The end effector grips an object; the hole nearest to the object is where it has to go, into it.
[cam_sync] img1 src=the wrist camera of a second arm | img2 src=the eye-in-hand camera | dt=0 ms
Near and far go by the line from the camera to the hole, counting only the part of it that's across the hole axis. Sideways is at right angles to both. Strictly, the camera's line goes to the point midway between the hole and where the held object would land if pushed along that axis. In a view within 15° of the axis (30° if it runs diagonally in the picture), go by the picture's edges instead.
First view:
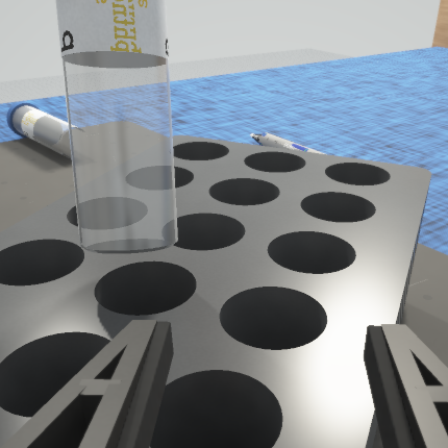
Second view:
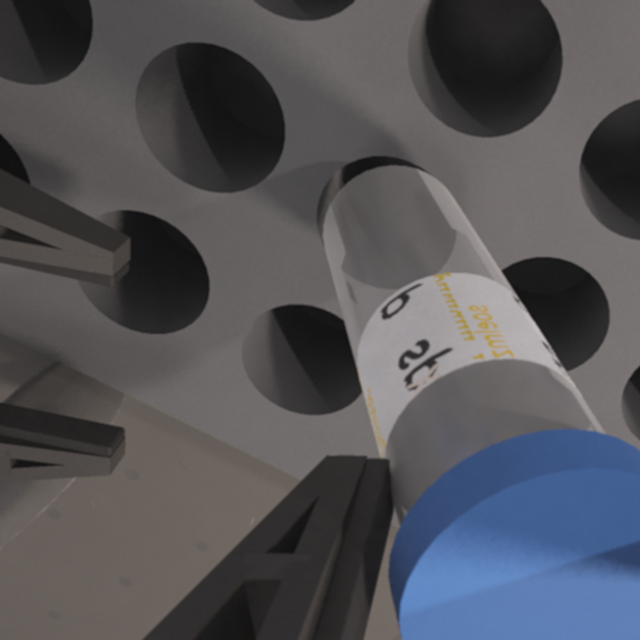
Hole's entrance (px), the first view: x=146, y=286
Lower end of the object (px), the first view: x=130, y=245
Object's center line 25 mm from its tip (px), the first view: x=122, y=146
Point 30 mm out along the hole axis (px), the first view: x=134, y=179
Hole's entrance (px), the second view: x=386, y=225
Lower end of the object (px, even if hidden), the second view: x=392, y=231
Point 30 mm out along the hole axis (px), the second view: x=357, y=291
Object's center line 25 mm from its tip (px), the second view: x=419, y=292
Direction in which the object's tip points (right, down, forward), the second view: [-0.29, -0.53, 0.80]
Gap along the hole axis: 0.0109 m
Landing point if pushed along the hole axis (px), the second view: x=401, y=210
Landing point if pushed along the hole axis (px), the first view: x=134, y=281
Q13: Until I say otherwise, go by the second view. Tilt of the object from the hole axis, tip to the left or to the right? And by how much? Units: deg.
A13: 17° left
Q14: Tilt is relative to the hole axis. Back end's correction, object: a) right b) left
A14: b
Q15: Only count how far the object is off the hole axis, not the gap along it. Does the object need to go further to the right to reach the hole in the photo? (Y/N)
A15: N
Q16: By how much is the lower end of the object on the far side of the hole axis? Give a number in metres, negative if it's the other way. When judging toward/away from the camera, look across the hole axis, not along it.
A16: -0.0040
